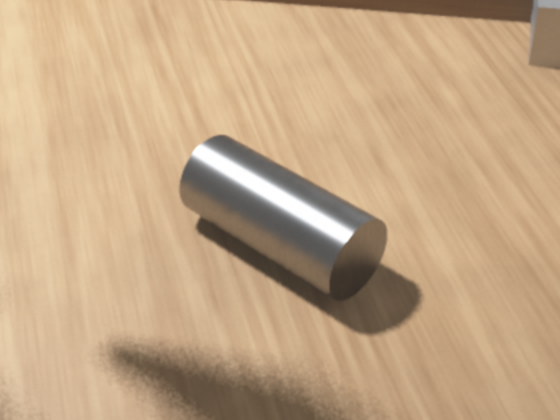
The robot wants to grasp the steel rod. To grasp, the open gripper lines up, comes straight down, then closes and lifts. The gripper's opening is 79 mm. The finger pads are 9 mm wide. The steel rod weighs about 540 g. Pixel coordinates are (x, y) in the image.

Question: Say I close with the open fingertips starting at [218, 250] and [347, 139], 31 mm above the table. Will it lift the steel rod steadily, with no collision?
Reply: No
